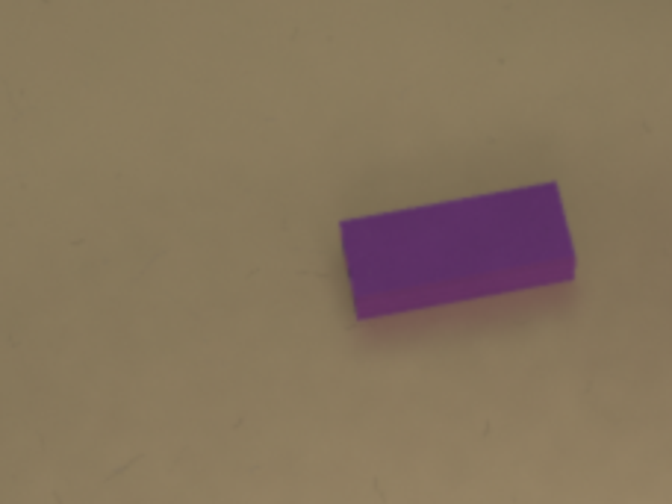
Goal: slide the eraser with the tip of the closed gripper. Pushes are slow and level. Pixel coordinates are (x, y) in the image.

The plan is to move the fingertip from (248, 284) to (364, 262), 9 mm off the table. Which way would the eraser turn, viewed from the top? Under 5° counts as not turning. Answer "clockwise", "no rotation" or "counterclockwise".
no rotation
